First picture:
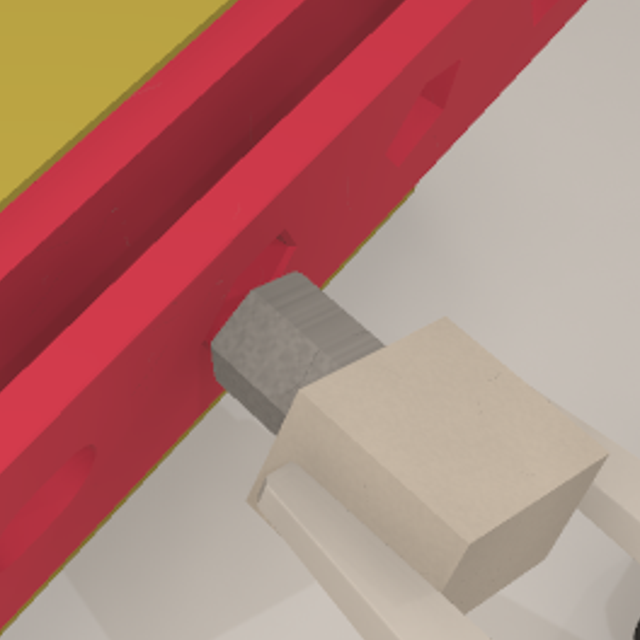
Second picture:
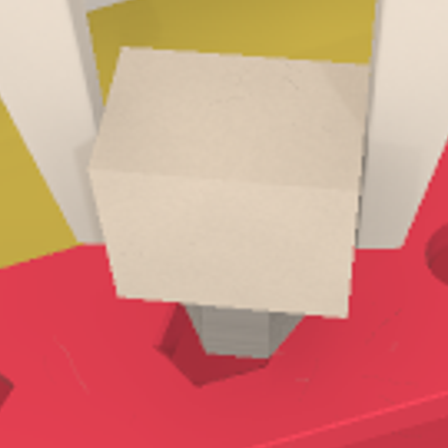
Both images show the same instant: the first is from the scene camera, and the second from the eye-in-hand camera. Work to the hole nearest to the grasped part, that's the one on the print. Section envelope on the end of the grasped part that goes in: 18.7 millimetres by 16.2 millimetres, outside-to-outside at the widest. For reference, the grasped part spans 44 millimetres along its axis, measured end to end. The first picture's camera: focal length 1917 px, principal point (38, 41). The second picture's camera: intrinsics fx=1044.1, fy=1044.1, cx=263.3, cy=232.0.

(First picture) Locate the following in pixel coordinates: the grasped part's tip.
(253, 323)
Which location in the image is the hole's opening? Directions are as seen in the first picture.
(250, 294)
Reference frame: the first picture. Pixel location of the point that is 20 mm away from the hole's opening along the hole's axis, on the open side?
(372, 379)
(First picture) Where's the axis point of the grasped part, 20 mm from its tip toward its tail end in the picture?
(363, 420)
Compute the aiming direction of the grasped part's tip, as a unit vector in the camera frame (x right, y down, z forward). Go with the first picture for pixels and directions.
[-0.64, -0.55, 0.53]
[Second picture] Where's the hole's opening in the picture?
(220, 325)
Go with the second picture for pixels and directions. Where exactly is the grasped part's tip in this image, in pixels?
(244, 312)
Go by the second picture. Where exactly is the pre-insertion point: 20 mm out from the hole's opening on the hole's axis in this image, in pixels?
(188, 250)
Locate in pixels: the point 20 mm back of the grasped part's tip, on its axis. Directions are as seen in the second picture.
(240, 235)
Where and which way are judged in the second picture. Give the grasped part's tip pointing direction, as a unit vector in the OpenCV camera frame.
[0.01, 0.59, 0.81]
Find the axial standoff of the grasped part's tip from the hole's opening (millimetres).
3.5 mm
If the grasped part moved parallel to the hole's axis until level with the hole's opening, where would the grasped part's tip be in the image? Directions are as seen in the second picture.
(249, 324)
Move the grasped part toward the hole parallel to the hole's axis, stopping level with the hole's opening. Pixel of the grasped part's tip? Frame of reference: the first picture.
(232, 308)
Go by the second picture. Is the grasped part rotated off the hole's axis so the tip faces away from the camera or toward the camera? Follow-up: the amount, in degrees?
Away, 5 degrees
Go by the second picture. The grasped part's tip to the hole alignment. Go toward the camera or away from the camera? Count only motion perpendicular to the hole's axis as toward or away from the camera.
Away
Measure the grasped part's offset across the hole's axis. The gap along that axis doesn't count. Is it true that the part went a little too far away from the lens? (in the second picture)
No
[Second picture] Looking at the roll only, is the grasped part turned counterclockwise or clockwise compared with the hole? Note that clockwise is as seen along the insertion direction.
Clockwise
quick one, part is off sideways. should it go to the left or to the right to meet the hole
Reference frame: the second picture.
to the left
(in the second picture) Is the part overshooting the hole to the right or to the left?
right
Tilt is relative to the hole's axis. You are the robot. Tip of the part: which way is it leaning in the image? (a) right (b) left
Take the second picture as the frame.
b
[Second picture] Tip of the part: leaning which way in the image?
Left
